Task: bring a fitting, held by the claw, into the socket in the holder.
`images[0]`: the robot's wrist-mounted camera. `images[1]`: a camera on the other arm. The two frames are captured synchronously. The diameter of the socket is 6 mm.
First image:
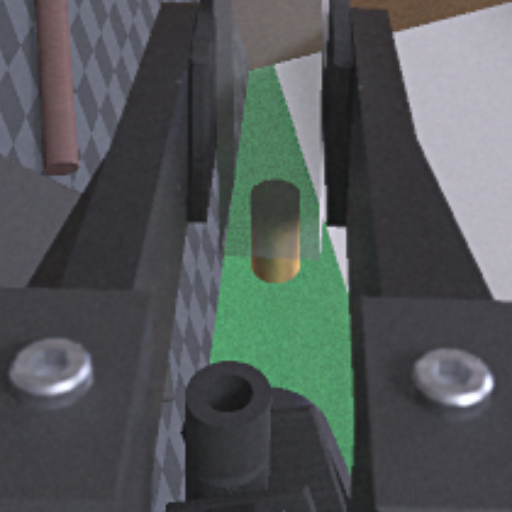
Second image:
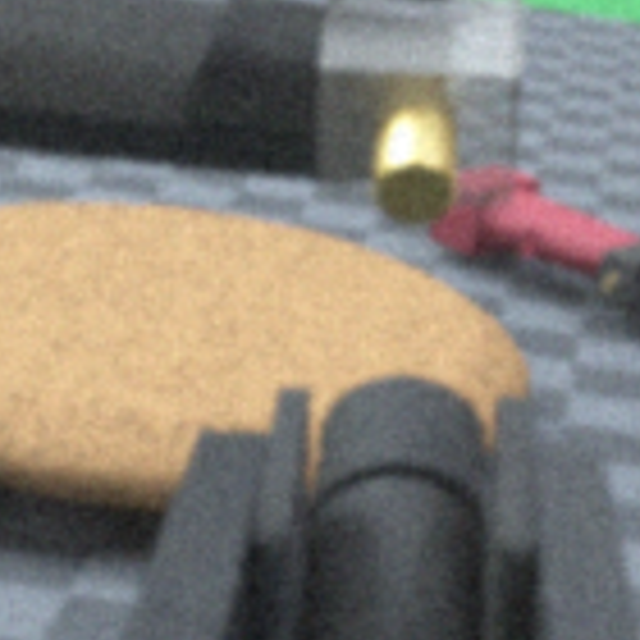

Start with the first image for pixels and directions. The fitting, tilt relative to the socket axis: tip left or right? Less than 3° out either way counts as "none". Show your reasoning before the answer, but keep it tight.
Tip at [275, 267]
30 mm back along its center line: [274, 43]
If it were straight, that would be at [283, 43]
The difference has a component of 8.6 px left
At about 9.31 px/mm, that's 8.6 / 9.31 = 0.9 mm
Its rear end leans asin(0.9 / 30) = 2° that way, so its tip points right
Answer: none
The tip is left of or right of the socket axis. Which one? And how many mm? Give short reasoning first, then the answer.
Tip at [275, 267], socket at [228, 393]
Gap along the axis ≈ 19.9 mm
Pushed straight in, it lands at [271, 397]
Its miss has a component of 42.8 px right
Scale that way ≈ 8.17 px/mm
Offset = 42.8 / 8.17 = 5.2 mm
Answer: 5.2 mm right
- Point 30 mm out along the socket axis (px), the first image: [231, 191]
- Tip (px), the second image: [414, 193]
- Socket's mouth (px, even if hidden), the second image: [403, 440]
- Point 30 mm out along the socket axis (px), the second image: [418, 176]
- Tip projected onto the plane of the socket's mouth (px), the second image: [403, 374]
